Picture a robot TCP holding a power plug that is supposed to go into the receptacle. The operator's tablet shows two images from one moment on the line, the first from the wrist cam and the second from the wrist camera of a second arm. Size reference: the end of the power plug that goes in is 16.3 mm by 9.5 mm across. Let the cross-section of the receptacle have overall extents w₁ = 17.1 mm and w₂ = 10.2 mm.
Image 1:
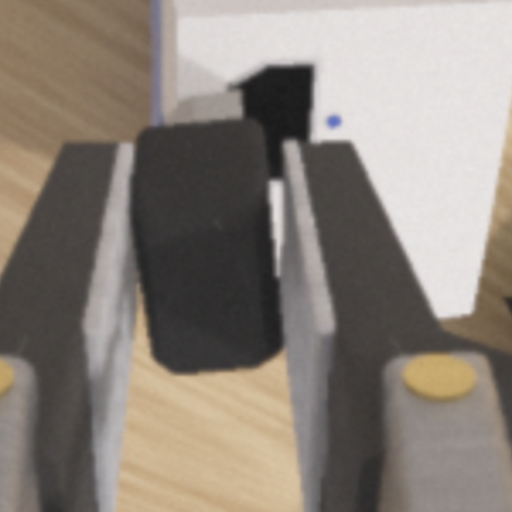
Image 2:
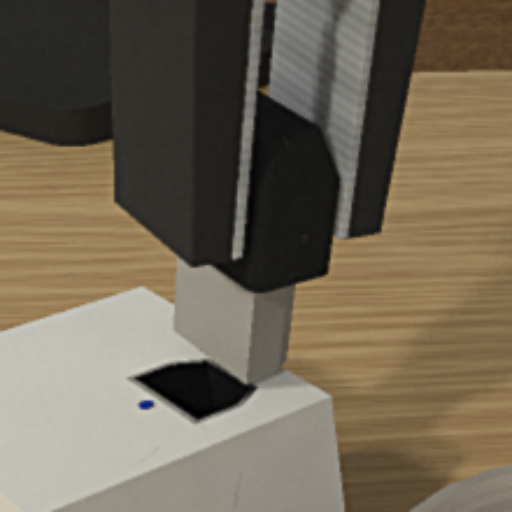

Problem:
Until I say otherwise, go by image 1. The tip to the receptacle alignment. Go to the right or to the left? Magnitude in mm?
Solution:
Right, 8.7 mm

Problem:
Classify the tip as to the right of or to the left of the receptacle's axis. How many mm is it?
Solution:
Left, 8.7 mm

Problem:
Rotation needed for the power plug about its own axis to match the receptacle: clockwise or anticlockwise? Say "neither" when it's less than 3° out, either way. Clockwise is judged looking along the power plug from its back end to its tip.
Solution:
Clockwise

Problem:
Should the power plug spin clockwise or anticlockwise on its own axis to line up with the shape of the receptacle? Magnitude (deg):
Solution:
Clockwise, 5.9°

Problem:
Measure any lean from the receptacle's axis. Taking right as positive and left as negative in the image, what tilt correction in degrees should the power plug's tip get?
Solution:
-4.3°

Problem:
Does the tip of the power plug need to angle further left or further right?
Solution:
Further left

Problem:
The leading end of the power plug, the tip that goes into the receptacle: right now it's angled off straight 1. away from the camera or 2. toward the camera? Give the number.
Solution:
1

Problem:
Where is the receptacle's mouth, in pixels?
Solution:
(272, 124)

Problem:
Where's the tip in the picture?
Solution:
(207, 155)

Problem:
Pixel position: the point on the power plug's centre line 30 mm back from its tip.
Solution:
(208, 272)

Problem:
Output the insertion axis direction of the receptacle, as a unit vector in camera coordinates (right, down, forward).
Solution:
[-0.13, -0.42, 0.90]

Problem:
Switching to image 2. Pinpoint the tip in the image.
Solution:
(235, 349)

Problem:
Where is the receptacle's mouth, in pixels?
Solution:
(197, 386)

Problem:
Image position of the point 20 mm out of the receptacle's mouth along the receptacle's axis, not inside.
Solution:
(173, 253)

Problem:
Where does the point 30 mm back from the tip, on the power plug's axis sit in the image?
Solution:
(252, 156)

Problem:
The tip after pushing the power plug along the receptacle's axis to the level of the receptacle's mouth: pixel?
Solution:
(237, 361)

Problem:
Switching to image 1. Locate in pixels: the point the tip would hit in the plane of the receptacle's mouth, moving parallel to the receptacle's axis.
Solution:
(206, 147)

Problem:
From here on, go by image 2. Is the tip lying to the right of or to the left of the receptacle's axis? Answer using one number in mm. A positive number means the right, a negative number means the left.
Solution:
6.1

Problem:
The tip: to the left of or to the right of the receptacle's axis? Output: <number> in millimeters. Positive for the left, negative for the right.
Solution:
-6.1

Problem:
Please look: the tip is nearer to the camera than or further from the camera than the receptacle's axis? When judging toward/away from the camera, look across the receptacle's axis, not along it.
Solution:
Further

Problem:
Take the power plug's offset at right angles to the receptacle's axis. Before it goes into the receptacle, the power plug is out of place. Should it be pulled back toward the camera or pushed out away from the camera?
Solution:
Pulled back
